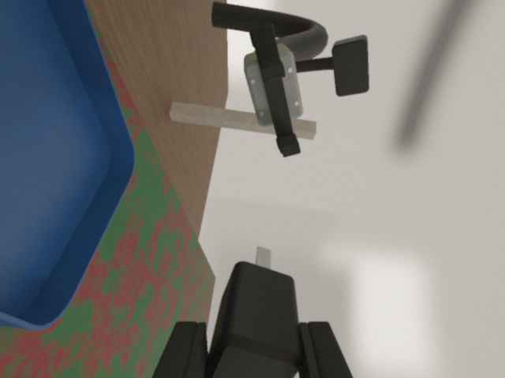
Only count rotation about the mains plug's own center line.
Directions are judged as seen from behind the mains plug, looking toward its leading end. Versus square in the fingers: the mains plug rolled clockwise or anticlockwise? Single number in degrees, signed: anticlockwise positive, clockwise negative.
-19
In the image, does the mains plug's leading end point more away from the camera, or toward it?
Away
